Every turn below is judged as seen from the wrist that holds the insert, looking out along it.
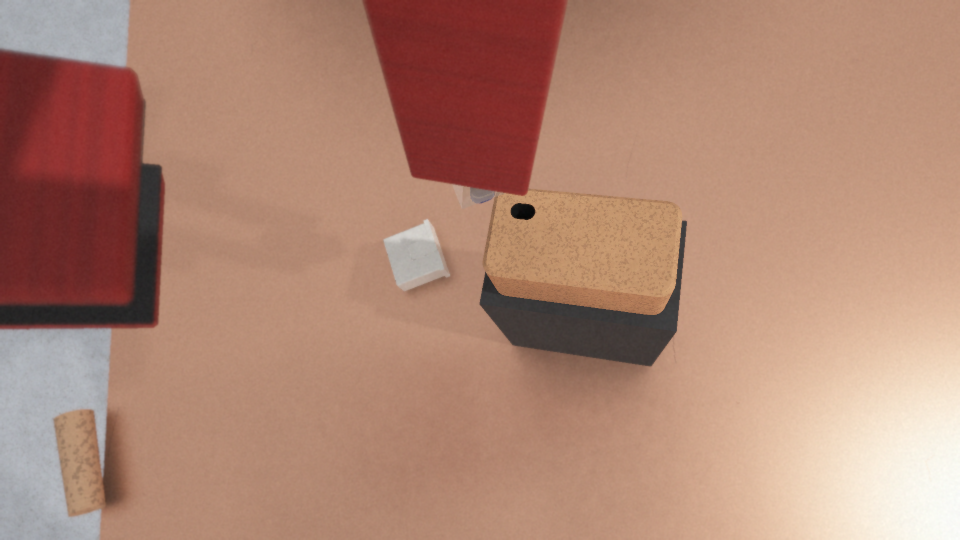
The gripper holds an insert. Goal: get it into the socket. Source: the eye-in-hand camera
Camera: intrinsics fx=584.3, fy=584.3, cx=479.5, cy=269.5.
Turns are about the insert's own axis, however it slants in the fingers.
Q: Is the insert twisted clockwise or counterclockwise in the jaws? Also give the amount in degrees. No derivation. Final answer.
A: Counterclockwise, 31 degrees
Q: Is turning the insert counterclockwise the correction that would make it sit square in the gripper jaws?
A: No
